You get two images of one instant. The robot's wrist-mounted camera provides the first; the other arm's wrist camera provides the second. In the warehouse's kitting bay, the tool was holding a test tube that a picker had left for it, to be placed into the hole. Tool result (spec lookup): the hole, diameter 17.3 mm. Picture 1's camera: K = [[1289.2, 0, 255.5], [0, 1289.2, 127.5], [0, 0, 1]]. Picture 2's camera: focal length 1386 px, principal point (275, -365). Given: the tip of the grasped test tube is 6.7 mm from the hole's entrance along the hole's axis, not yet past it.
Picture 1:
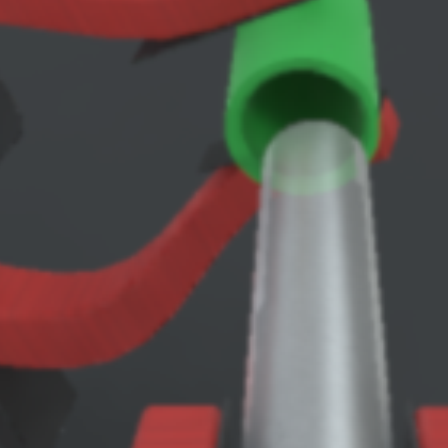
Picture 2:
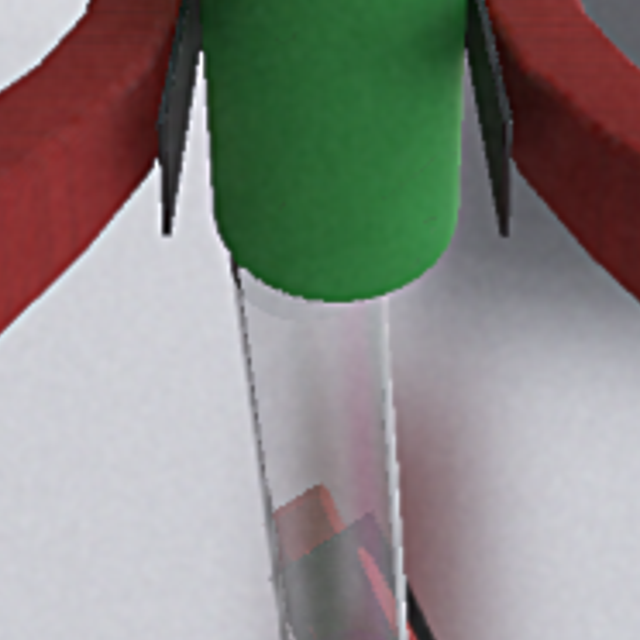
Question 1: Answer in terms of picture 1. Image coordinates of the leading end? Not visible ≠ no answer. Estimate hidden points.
(315, 165)

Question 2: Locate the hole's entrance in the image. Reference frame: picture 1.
(302, 128)

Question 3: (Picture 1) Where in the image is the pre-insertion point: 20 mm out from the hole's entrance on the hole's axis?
(301, 201)

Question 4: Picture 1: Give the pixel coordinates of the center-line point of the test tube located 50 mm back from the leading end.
(316, 382)

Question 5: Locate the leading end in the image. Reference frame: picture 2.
(305, 245)

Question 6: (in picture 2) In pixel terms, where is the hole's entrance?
(334, 197)

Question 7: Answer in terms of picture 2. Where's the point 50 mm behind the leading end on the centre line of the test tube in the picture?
(337, 571)

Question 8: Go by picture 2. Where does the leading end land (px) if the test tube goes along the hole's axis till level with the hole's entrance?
(304, 190)

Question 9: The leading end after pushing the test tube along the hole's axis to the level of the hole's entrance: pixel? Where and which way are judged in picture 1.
(315, 142)

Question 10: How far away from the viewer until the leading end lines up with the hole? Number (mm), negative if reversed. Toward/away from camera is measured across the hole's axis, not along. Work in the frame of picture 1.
-2.2

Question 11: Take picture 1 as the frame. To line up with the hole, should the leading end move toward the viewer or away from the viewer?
Toward

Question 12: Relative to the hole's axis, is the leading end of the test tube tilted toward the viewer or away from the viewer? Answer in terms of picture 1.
Away

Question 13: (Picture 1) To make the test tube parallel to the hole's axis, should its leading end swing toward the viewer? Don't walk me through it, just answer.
Yes

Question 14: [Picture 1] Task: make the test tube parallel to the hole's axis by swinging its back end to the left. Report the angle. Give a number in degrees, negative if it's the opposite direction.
0
